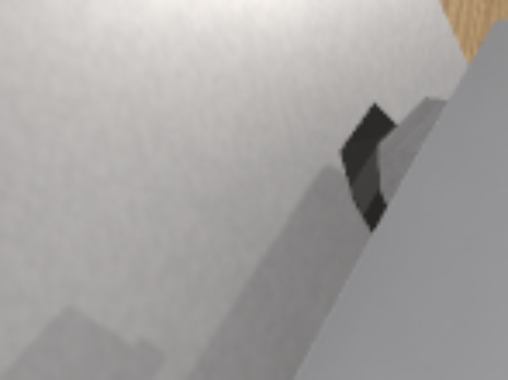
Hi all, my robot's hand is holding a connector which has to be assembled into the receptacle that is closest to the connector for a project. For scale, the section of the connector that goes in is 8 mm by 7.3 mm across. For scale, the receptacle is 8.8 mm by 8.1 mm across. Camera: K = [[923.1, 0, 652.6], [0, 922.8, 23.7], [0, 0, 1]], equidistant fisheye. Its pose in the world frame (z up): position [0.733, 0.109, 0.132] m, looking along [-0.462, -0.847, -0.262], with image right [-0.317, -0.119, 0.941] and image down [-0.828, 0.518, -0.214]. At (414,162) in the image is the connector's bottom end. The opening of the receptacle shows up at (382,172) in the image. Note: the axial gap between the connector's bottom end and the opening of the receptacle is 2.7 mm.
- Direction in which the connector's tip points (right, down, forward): [-0.91, -0.08, 0.40]
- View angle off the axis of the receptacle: 56°
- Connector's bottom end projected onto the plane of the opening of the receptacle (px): (383,168)
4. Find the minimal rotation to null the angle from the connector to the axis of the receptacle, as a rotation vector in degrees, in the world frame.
[16, 10, 0]
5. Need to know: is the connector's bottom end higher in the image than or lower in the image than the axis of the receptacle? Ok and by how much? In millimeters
Higher, 0.3 mm
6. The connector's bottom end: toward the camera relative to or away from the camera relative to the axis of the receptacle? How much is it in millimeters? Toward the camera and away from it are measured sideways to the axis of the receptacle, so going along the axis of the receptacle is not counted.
Away, 0.1 mm
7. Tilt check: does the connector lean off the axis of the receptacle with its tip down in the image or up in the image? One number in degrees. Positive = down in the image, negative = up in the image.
-17
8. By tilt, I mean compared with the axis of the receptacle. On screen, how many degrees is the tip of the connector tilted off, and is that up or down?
17°, up
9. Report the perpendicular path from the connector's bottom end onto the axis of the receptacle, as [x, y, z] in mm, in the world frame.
[-0.2, 0.3, 0.0]
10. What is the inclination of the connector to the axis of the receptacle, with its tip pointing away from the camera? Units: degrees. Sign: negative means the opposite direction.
8
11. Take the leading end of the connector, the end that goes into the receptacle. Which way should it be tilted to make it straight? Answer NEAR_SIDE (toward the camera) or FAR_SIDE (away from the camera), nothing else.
NEAR_SIDE
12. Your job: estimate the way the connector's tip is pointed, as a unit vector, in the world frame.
[0.17, -0.27, -0.95]
